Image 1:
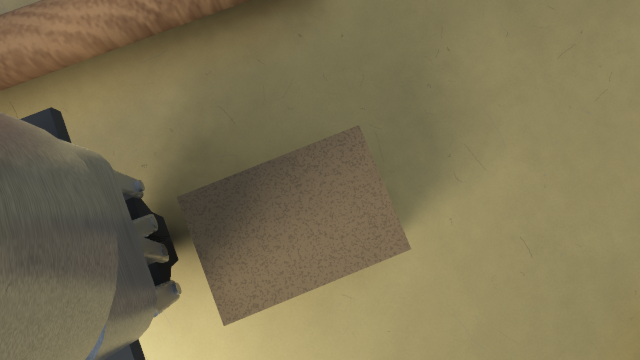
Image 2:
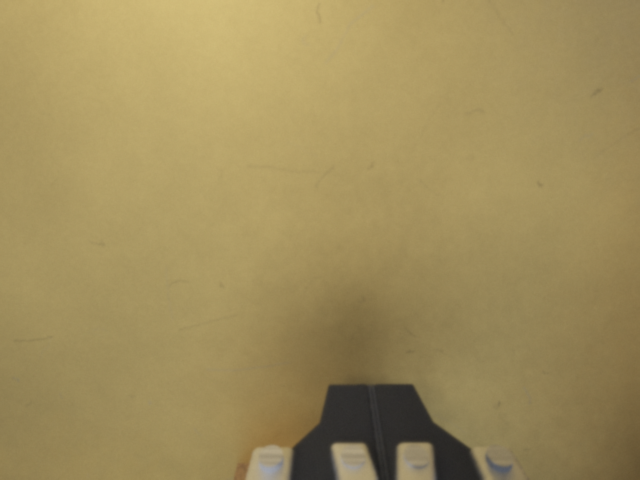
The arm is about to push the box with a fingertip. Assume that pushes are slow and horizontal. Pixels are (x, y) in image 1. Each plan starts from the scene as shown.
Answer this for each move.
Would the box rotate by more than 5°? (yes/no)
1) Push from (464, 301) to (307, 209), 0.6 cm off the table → yes
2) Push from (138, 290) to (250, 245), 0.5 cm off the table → no
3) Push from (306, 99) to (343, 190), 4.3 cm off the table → yes
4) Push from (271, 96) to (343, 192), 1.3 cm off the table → yes
